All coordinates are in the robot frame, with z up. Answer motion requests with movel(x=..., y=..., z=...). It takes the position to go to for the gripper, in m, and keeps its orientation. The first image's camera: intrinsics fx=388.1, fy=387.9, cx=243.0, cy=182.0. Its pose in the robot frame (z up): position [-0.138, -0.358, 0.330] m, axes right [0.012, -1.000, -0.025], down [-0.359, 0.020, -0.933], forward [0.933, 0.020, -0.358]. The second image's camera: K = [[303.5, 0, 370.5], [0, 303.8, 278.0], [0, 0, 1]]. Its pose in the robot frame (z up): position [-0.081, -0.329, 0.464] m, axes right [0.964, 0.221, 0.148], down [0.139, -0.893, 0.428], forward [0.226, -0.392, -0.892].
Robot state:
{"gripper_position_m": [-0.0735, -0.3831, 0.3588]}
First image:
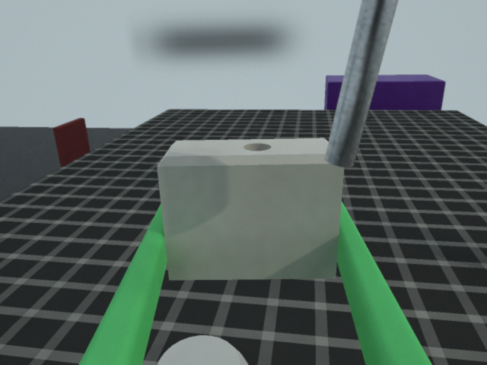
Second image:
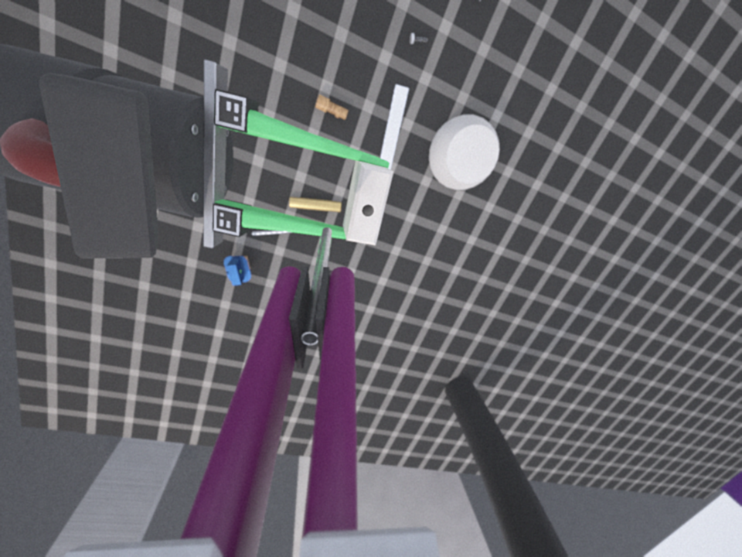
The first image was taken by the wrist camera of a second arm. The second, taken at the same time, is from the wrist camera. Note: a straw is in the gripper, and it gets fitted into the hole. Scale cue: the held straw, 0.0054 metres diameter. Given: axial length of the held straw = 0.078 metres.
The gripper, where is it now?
[-0.0735, -0.3831, 0.3588]

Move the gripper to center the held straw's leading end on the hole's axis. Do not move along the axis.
movel(x=-0.0540, y=-0.3684, z=0.3589)

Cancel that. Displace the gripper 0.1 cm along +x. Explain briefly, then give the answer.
Now at [-0.0735, -0.3831, 0.3588]
Move by [0.0010, 0.0000, 0.0000]
x: -0.0735 + 0.0010 = -0.0725
y: -0.3831 + 0.0000 = -0.3831
z: 0.3588 + 0.0000 = 0.3588
Answer: movel(x=-0.0725, y=-0.3831, z=0.3588)
